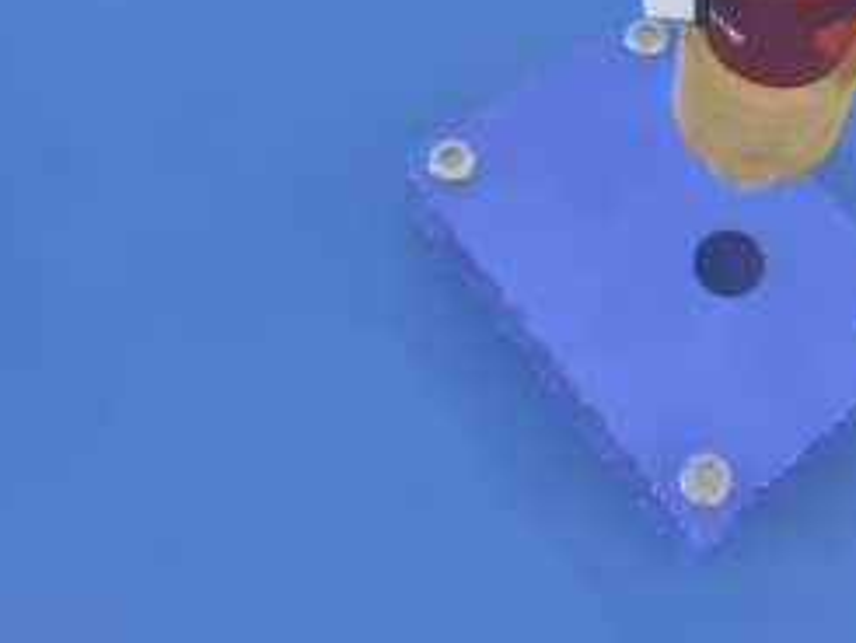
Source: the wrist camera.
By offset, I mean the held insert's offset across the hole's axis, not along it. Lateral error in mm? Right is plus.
-1 mm

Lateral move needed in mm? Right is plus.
1 mm

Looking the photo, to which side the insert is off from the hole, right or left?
Left

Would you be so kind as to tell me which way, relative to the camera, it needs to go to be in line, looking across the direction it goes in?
Toward the camera

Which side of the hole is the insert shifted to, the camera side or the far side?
The far side, 2 mm.
